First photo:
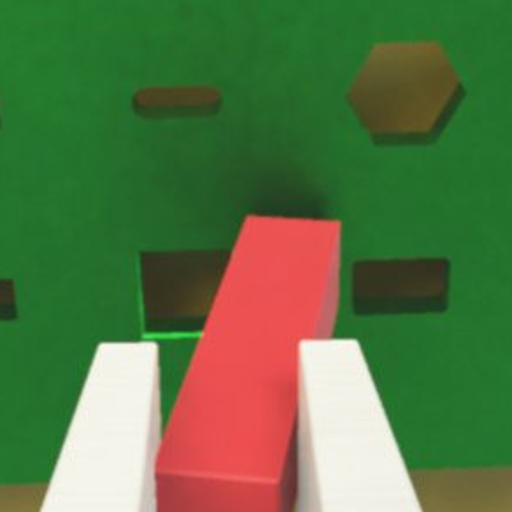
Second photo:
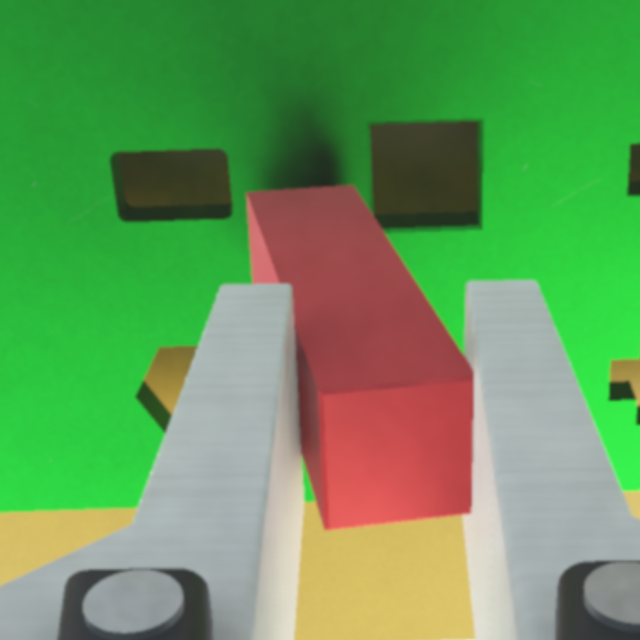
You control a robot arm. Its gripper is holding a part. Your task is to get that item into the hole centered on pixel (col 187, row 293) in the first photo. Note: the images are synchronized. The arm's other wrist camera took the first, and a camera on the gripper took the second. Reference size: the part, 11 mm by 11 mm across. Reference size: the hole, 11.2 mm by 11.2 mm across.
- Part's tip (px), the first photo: (293, 259)
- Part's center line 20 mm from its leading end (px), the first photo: (268, 345)
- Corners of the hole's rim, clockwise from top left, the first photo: (138, 253), (231, 250), (234, 332), (144, 335)
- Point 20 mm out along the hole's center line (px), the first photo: (183, 373)
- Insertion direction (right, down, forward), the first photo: [-0.03, -0.44, 0.90]
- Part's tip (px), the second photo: (302, 239)
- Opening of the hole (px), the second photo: (425, 177)
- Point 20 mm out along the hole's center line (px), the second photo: (433, 246)
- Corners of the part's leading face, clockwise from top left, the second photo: (246, 191), (352, 184), (355, 285), (253, 293)
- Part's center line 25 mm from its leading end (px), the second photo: (340, 325)
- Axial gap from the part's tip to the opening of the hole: 2.7 mm
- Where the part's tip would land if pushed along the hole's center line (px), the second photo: (303, 230)
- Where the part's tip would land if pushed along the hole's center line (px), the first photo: (292, 250)
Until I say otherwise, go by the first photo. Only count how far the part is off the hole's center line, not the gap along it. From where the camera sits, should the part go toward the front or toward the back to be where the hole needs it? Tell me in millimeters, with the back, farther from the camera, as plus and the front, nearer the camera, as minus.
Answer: +5.4 mm
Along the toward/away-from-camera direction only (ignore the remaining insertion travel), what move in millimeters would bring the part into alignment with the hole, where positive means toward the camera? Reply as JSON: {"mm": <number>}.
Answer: {"mm": -5.4}
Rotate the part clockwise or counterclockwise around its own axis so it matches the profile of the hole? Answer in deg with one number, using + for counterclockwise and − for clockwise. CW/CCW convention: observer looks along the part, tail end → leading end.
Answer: 1
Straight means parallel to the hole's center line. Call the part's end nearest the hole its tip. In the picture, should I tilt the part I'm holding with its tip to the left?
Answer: Yes
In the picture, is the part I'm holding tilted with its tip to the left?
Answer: No
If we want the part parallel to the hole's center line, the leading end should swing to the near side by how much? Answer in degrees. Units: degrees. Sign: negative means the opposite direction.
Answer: -3
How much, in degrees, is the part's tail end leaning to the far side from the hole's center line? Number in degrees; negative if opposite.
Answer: 3
